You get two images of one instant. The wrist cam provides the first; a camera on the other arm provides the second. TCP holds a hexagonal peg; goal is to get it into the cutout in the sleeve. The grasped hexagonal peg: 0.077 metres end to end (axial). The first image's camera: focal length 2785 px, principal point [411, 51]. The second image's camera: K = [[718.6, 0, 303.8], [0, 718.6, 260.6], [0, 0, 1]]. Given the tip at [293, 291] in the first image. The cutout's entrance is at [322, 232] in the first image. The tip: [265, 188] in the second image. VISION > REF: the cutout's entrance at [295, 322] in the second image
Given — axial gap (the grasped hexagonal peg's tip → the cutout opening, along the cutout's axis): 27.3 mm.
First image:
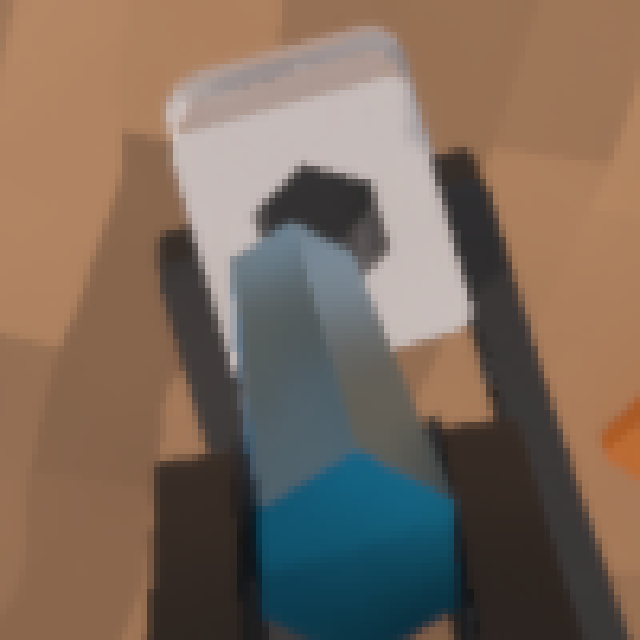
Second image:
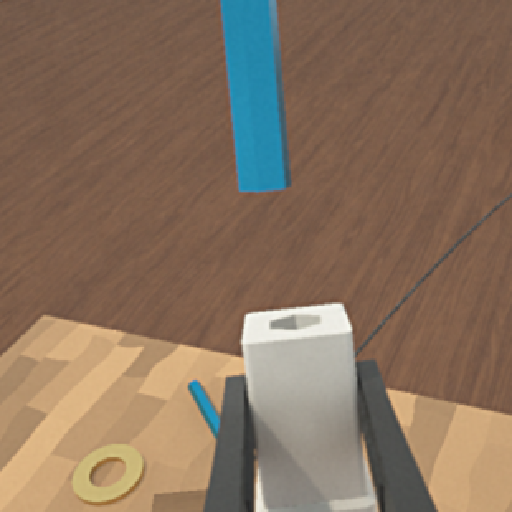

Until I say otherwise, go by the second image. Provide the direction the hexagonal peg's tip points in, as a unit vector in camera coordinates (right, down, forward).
[0.08, 0.98, 0.20]
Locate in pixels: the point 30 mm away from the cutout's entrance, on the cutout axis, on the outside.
[279, 173]
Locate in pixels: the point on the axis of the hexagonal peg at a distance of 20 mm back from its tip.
[256, 83]
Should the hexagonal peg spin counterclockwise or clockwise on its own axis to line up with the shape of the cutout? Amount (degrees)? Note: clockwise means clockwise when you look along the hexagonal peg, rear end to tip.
15° counterclockwise
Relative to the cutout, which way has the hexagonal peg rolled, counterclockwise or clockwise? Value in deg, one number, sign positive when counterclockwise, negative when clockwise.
-15
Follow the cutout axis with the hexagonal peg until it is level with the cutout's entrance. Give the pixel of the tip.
[281, 323]
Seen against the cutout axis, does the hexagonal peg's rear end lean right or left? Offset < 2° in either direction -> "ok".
ok
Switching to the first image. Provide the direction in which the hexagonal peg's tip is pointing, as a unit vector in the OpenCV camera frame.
[-0.08, -0.08, 0.99]
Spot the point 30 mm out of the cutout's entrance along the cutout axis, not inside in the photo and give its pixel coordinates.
[331, 286]
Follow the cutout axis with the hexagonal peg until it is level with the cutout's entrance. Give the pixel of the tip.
[289, 241]
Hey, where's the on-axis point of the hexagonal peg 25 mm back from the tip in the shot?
[308, 353]
